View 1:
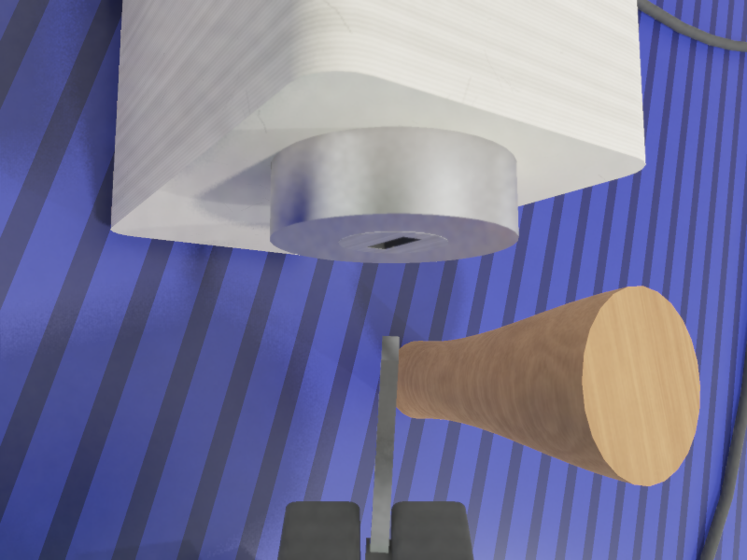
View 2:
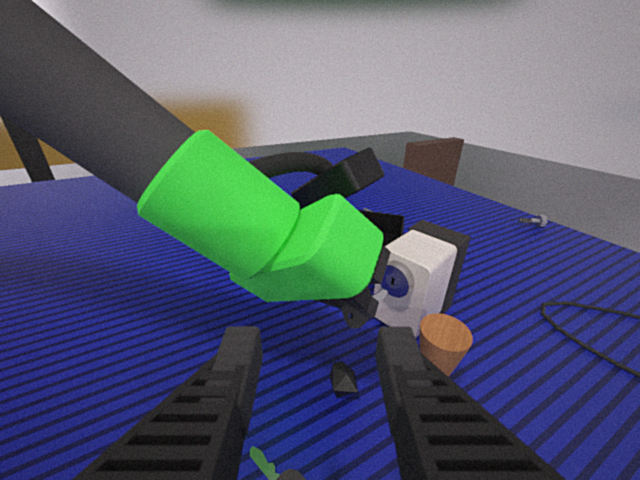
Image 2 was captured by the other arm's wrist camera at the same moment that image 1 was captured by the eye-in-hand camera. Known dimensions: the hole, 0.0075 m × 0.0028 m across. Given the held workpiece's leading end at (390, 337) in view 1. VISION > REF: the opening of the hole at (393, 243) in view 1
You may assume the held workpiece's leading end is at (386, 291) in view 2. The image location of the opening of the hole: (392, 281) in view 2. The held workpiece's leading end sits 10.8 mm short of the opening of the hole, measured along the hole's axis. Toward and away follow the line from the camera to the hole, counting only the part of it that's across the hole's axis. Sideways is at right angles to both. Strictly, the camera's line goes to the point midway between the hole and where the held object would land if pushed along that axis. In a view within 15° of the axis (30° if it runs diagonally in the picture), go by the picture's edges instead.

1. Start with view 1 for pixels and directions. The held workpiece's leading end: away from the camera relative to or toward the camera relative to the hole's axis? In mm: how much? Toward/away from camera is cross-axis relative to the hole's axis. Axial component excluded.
away, 4 mm
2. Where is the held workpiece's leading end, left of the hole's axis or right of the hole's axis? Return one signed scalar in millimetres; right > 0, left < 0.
0
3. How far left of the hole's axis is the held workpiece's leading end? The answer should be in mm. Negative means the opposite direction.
0
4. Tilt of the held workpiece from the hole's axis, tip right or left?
right
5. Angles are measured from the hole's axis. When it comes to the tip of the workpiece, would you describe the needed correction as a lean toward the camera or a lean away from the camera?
Toward
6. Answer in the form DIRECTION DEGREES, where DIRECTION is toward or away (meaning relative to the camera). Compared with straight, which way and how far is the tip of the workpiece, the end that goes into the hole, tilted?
away 2
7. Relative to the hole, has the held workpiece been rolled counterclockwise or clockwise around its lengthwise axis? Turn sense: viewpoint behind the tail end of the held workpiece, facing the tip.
counterclockwise
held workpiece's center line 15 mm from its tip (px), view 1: (383, 464)
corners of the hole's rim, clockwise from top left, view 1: (365, 246), (403, 236), (422, 239), (384, 249)
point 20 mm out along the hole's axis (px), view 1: (393, 416)
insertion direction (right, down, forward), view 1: [0.00, -0.99, 0.12]
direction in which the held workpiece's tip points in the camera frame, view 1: [0.06, -0.98, 0.16]
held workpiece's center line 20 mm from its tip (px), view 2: (369, 303)
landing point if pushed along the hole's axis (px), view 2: (394, 285)
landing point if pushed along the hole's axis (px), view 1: (390, 249)
